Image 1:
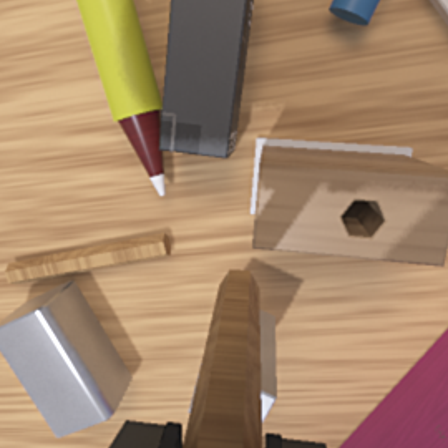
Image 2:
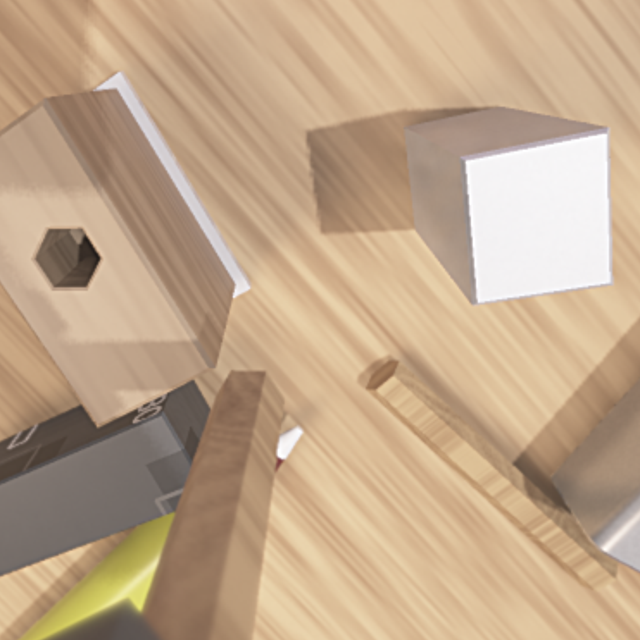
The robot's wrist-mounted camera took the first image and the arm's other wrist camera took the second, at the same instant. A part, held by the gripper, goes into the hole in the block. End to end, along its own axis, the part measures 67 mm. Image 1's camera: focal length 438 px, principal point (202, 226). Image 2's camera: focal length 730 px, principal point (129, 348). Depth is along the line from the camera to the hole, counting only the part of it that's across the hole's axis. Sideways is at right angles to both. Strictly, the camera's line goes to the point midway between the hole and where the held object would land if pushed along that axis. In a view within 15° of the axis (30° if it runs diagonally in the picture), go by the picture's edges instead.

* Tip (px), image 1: (239, 286)
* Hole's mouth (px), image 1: (363, 219)
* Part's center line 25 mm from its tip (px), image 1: (234, 335)
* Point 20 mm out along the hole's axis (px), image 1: (383, 243)
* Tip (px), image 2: (249, 398)
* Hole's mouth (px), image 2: (66, 259)
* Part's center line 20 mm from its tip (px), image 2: (231, 471)
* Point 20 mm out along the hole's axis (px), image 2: (22, 297)
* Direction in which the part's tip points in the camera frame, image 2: [0.25, -0.35, 0.90]
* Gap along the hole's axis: 12.1 mm
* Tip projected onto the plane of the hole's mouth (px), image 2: (253, 364)
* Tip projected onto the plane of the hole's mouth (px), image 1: (242, 268)
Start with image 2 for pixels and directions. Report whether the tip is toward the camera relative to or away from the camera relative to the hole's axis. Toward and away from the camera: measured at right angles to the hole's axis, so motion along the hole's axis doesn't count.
Away
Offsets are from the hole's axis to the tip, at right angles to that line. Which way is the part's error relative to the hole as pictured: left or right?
Right
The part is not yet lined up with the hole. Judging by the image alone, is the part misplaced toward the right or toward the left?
Toward the right
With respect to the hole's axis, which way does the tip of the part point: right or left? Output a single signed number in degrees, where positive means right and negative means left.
3
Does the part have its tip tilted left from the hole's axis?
No
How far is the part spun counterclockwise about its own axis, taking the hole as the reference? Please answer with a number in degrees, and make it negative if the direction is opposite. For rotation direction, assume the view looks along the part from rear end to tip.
2
